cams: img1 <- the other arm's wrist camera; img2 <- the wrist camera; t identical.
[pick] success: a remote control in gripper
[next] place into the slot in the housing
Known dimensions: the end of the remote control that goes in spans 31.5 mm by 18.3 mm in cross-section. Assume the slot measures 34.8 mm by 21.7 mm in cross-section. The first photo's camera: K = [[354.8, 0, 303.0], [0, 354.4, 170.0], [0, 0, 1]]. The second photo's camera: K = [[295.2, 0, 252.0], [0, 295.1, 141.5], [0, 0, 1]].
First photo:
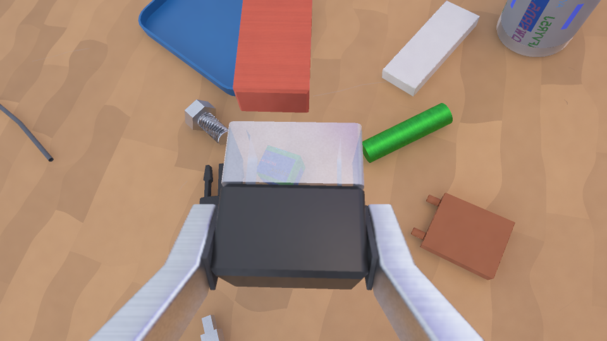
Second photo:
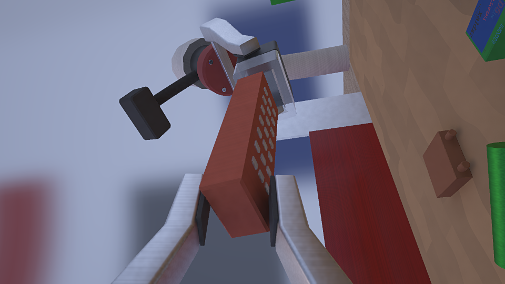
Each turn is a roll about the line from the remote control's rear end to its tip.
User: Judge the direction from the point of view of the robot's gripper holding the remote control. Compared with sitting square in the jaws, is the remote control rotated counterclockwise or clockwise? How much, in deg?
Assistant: counterclockwise, 23°
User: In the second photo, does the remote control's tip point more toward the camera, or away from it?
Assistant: away
